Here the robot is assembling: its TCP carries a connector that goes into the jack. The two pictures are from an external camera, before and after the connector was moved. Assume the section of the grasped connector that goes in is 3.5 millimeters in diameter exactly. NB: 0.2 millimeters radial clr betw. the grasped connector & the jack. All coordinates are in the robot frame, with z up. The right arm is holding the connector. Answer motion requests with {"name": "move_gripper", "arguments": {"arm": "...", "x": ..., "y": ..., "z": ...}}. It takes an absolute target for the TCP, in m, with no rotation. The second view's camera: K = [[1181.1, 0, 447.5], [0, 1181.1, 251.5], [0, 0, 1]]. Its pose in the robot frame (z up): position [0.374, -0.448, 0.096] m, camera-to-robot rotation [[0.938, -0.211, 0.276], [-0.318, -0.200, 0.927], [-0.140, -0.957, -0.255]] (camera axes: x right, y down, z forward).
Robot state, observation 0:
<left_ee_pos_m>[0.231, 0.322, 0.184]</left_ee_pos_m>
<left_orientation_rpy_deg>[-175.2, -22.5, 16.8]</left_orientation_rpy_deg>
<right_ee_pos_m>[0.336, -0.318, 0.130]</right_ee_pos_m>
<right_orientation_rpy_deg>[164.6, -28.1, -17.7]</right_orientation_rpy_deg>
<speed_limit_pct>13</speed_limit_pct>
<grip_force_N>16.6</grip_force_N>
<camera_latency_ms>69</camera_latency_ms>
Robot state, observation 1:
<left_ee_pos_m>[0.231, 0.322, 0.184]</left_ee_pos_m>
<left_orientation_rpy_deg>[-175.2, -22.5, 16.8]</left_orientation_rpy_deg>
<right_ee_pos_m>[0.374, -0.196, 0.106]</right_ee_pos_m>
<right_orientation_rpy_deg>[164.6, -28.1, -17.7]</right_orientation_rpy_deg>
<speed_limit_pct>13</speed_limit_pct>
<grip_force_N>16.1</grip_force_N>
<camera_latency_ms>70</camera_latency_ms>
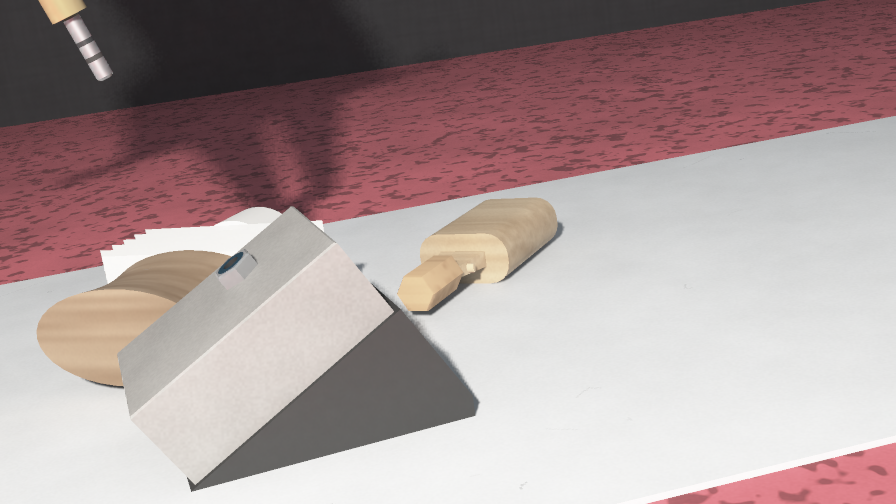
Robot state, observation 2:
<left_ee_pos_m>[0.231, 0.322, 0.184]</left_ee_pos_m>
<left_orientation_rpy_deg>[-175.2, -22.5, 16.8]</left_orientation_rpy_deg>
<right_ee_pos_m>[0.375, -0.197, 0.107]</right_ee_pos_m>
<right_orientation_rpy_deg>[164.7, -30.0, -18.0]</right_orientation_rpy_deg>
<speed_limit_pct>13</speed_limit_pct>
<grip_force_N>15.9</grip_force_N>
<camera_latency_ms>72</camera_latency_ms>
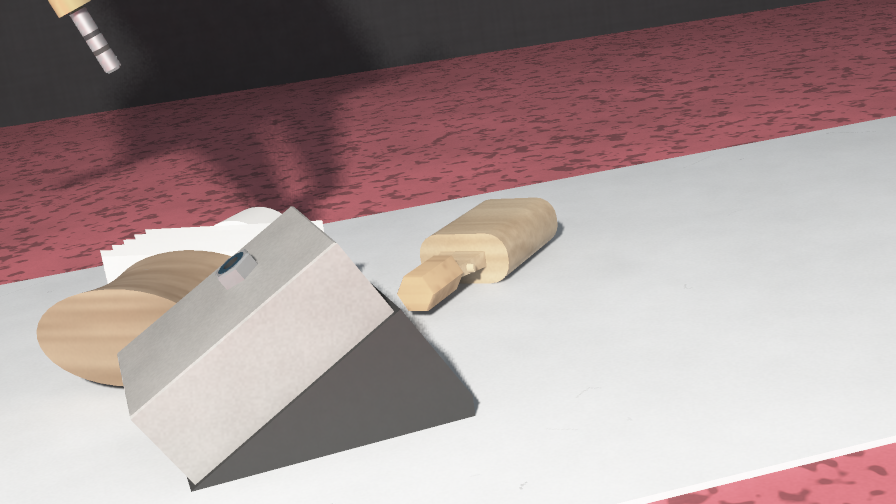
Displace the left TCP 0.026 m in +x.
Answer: {"name": "move_gripper", "arguments": {"arm": "left", "x": 0.257, "y": 0.322, "z": 0.184}}
